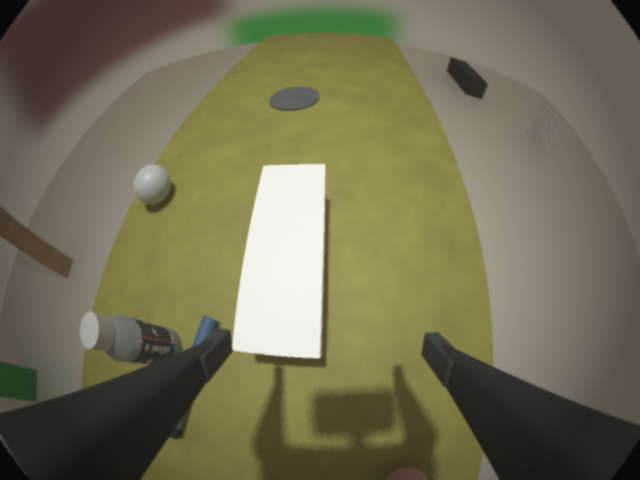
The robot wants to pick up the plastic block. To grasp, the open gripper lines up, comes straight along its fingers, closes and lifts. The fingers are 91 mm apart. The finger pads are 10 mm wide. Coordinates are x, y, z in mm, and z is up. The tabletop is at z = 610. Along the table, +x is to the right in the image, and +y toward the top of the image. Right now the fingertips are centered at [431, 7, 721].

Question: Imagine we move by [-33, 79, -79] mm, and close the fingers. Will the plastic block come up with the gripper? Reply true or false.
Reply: true

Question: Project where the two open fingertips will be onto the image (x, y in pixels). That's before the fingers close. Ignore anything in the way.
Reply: [241, 256] and [340, 258]

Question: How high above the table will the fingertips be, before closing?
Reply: 32 mm

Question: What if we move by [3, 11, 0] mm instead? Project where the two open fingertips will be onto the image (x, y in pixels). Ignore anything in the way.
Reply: [240, 319] and [426, 320]

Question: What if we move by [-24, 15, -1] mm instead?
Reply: [195, 308] and [372, 318]
